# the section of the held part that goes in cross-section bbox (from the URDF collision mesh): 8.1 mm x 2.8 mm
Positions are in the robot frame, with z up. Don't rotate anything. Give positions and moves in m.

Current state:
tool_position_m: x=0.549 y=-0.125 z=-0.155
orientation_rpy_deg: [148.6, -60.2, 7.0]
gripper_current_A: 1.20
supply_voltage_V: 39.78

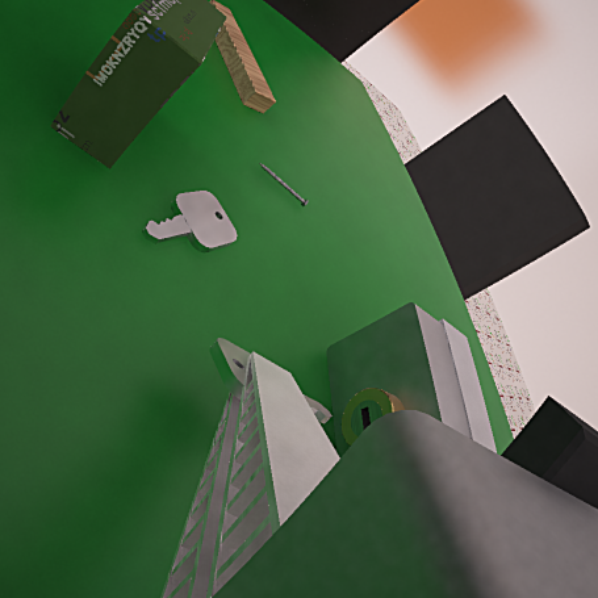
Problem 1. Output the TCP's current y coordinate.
-0.125 m
